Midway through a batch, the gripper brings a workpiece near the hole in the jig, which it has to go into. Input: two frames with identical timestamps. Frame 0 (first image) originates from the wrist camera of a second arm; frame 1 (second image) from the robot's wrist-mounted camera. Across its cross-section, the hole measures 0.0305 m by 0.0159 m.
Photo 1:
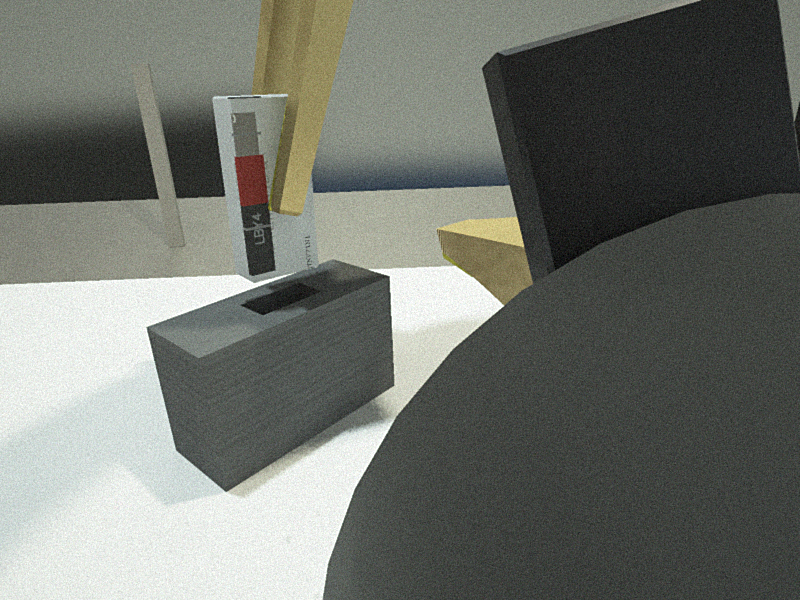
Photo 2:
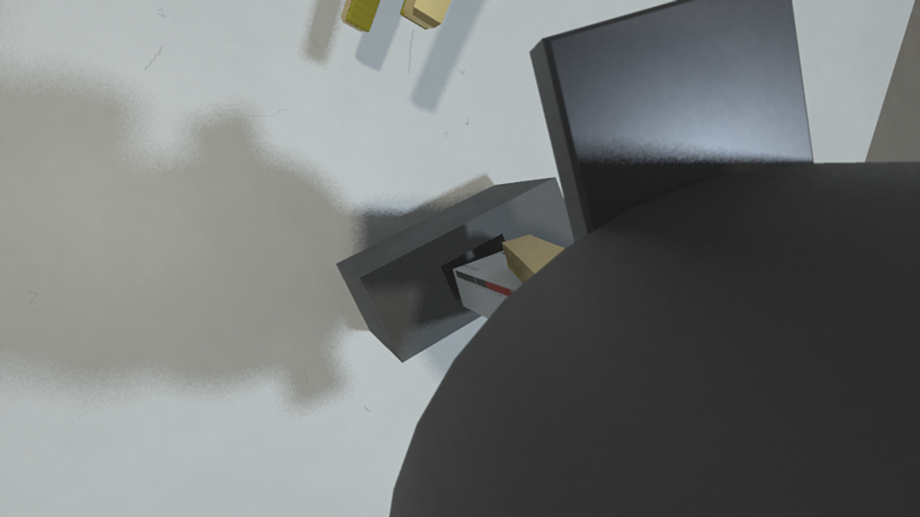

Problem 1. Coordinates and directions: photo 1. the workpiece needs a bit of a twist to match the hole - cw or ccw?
ccw
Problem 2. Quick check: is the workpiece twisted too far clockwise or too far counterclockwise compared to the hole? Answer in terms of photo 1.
clockwise
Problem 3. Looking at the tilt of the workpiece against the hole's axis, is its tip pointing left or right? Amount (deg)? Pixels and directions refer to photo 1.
Left, 1 degree
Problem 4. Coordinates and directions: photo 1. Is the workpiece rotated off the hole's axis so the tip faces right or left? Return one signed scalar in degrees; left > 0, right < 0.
1
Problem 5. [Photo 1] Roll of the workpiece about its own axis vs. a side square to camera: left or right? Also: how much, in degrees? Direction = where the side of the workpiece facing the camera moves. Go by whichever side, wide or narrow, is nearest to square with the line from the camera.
Right, 27 degrees
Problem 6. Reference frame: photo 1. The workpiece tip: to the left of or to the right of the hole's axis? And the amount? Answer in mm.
0 mm
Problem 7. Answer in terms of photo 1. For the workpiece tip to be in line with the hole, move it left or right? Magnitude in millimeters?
0 mm
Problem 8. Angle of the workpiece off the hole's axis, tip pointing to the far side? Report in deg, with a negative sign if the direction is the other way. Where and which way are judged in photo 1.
-2
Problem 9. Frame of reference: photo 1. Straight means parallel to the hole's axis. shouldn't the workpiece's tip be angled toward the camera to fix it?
no
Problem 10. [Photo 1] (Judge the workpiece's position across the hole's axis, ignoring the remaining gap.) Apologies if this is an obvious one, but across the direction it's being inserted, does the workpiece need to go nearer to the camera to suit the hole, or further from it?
nearer
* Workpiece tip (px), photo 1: (278, 270)
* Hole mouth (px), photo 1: (282, 298)
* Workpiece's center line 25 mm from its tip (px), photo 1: (271, 210)
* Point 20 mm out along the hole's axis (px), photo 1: (276, 252)
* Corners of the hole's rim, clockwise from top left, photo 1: (239, 305), (298, 282), (322, 291), (262, 315)
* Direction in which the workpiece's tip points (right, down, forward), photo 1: [0.02, 0.93, 0.37]
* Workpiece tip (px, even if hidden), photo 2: (491, 274)
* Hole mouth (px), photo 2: (479, 266)
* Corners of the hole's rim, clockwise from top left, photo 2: (440, 266), (502, 233), (516, 267), (456, 301)
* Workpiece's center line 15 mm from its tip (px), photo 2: (509, 280)
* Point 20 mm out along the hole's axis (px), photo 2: (502, 271)
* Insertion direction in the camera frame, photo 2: [-0.38, -0.08, 0.92]
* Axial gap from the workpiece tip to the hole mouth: 11 mm
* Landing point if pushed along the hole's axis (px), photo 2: (479, 271)
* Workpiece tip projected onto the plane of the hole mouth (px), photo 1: (281, 296)
